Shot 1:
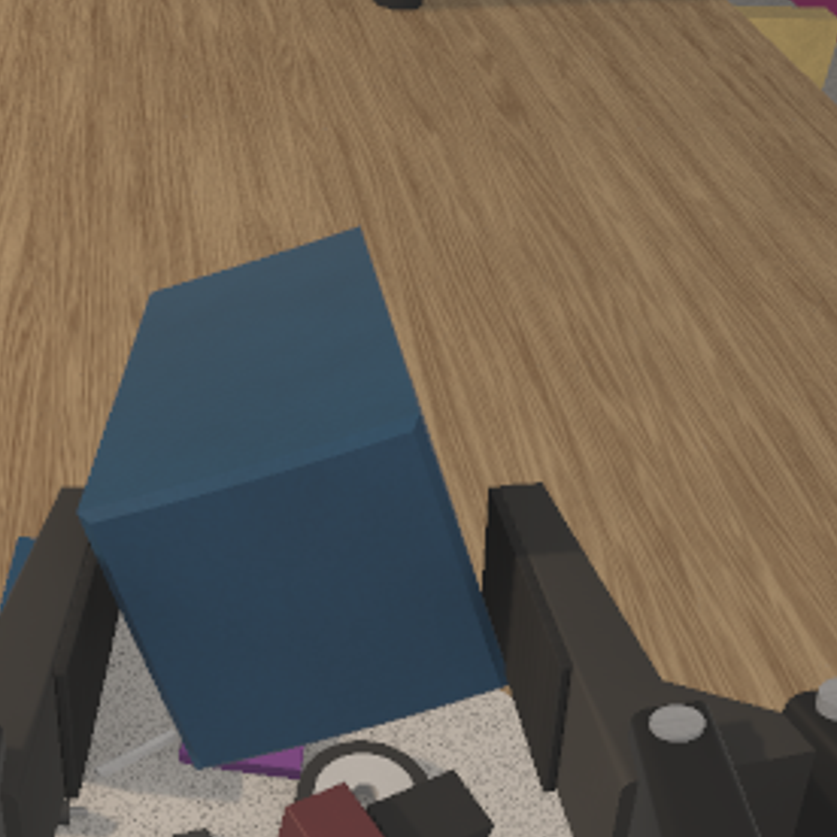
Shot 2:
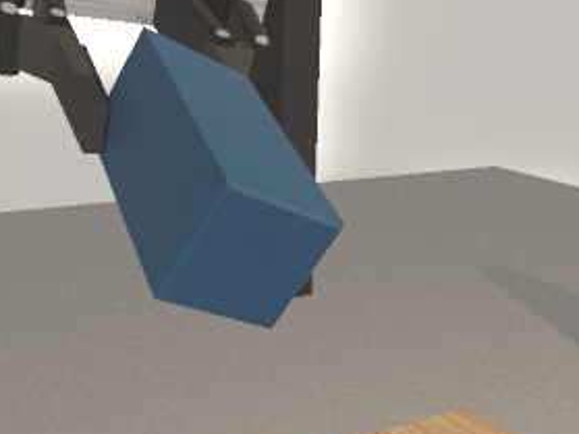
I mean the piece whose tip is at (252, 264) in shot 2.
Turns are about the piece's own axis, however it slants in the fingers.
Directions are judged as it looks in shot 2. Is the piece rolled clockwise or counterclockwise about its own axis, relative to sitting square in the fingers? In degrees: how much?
18° clockwise
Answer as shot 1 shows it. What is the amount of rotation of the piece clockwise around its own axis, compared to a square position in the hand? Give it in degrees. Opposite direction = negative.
-18
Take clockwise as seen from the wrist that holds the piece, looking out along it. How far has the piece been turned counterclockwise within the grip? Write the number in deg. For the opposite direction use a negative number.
+18
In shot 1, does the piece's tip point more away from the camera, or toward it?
Away
